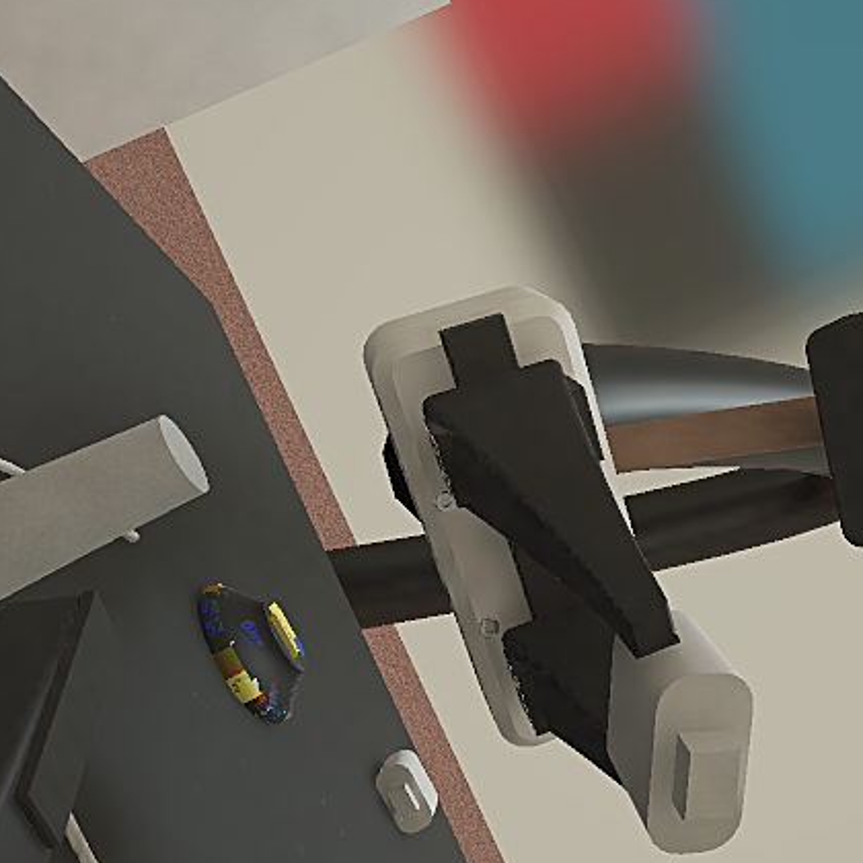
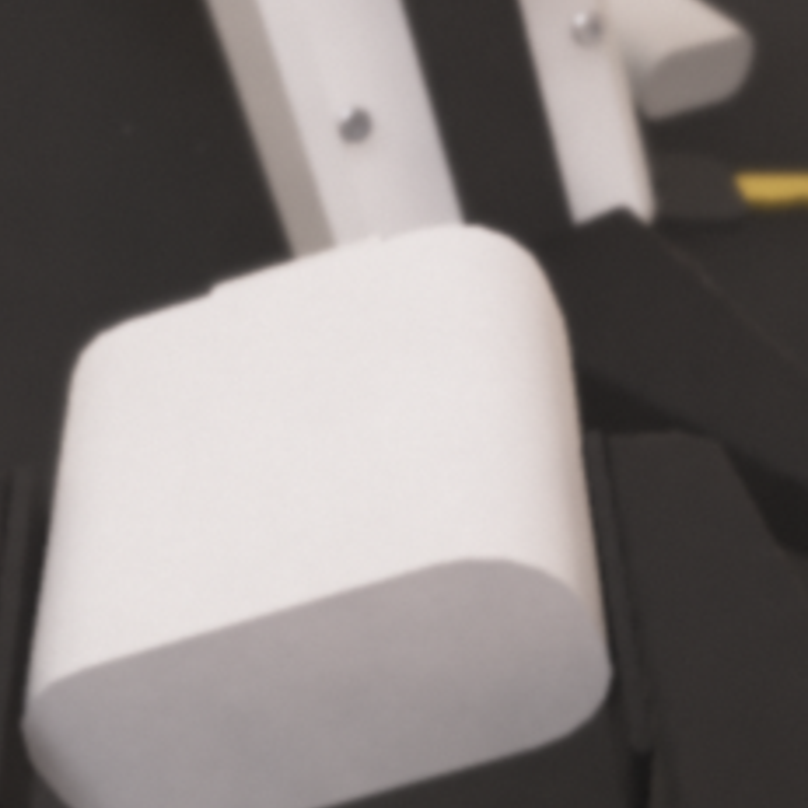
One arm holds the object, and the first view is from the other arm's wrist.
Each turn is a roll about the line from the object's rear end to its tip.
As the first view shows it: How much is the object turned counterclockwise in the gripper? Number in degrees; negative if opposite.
-19

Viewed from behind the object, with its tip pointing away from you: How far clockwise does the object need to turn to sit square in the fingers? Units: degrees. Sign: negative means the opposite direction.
19

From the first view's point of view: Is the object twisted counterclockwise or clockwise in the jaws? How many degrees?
clockwise, 19 degrees

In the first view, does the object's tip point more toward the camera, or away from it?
toward

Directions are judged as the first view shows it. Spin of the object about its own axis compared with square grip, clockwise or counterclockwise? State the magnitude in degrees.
clockwise, 19 degrees
